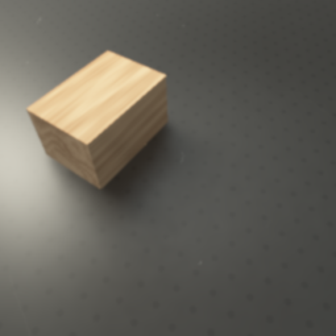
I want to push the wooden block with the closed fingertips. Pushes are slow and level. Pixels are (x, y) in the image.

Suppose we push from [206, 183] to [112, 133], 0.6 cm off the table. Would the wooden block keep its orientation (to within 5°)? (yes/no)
yes
